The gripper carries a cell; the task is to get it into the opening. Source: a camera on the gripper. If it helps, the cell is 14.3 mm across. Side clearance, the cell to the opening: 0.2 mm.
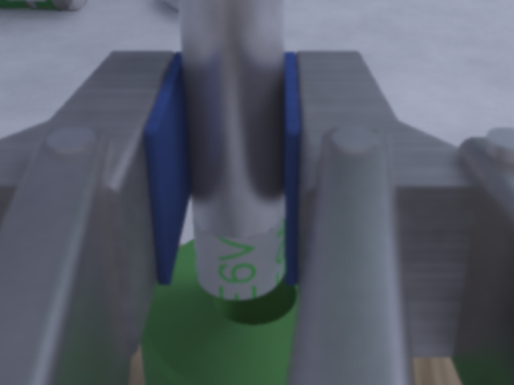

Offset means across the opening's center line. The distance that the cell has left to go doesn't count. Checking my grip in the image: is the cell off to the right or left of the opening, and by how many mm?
Left, 2 mm
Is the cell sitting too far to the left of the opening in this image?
Yes
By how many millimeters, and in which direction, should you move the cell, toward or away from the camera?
3 mm away from the camera
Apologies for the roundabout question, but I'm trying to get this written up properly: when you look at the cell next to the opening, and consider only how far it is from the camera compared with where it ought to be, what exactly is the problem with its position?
It's too close to the camera
